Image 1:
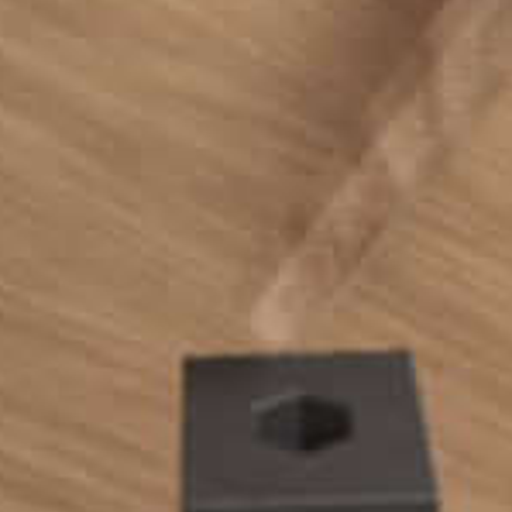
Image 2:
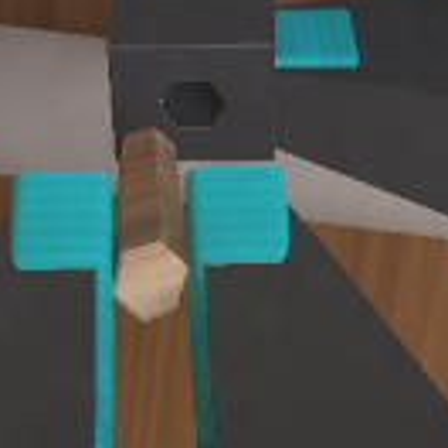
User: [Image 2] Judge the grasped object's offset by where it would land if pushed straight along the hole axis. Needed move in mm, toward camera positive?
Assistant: 3.1 mm
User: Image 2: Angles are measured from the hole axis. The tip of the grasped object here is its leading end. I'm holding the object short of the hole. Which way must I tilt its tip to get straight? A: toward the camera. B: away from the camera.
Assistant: A
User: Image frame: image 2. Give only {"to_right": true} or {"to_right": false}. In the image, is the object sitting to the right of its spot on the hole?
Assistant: {"to_right": false}
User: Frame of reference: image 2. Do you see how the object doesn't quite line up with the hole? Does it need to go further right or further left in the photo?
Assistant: It needs to go further right.
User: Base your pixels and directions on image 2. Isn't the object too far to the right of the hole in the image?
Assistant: No
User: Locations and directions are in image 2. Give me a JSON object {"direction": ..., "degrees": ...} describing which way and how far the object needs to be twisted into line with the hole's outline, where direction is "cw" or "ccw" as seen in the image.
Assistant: {"direction": "cw", "degrees": 15}
